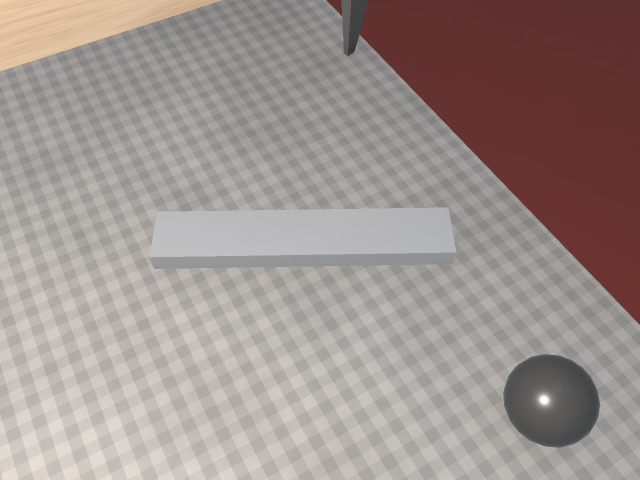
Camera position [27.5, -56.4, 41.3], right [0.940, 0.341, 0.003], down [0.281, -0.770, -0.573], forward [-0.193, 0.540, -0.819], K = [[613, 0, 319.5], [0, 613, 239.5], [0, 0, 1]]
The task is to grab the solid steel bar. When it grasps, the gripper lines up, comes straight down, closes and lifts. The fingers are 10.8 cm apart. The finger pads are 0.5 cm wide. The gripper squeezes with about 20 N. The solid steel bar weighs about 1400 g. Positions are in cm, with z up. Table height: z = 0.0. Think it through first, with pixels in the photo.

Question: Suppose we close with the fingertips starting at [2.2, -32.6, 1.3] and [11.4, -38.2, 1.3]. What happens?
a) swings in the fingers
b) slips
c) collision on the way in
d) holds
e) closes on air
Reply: Open fingertips: [128, 209] and [200, 298]
Their height above the table: 1.3 cm
Way in: clear.
The fingers overlap it by 0.4 cm from their tips.
They meet a corner or a slope.
That's too steep for friction to hold.
Answer: b
